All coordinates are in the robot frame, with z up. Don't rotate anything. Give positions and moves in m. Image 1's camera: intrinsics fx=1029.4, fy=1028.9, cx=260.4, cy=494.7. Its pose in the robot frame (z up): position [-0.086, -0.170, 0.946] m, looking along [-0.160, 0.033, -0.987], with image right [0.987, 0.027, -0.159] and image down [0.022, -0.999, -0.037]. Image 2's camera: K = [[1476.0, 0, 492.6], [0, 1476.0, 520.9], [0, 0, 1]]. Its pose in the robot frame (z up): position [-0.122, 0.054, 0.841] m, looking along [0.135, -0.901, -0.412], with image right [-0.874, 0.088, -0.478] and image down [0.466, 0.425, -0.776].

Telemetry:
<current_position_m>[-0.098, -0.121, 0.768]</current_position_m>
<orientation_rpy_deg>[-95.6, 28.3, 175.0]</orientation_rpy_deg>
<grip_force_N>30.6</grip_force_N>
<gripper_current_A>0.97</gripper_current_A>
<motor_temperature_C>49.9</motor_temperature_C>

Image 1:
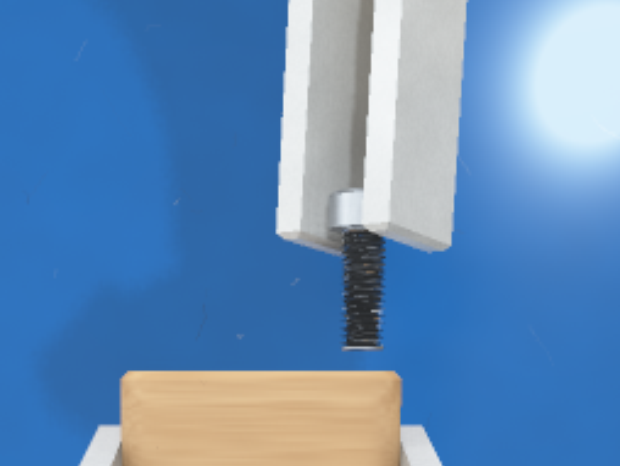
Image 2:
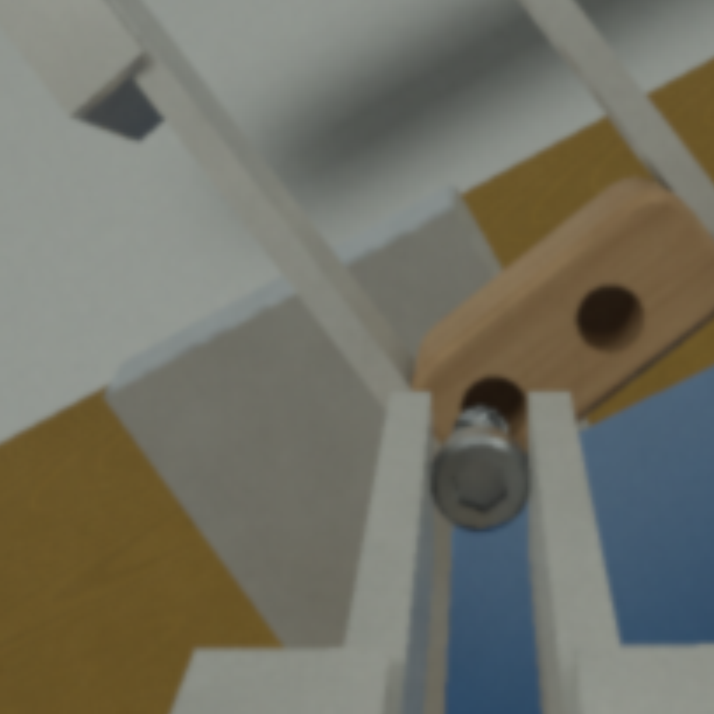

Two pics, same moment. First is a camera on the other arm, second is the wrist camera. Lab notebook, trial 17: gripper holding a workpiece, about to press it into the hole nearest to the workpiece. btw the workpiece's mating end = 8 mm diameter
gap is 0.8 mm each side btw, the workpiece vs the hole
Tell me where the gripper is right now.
[-0.098, -0.121, 0.768]
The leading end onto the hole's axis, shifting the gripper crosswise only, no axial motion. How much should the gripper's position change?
[-0.003, 0.000, 0.001]
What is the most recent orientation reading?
[-95.6, 28.3, 175.0]
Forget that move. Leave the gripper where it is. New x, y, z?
[-0.098, -0.121, 0.768]
